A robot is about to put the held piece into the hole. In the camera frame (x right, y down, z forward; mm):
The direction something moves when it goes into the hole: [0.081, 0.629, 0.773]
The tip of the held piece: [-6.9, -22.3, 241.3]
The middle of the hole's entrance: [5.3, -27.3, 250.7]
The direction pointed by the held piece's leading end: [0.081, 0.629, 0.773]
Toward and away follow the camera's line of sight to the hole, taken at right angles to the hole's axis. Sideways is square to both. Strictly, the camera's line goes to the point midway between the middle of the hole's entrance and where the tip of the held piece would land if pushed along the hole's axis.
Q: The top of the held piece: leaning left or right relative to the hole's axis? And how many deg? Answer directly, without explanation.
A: 0°
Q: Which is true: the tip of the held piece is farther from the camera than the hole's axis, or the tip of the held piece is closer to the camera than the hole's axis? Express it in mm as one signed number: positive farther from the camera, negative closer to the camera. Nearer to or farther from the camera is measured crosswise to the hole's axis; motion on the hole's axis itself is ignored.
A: -9
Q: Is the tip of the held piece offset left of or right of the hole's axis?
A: Left
